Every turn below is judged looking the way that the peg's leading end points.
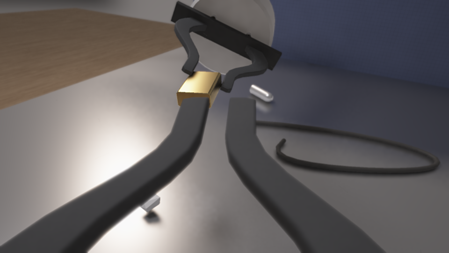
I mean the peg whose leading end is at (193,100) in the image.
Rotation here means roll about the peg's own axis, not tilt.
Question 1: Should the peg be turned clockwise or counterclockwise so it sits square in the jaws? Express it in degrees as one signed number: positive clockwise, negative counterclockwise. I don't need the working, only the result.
-26
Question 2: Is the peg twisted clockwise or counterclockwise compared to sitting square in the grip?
clockwise
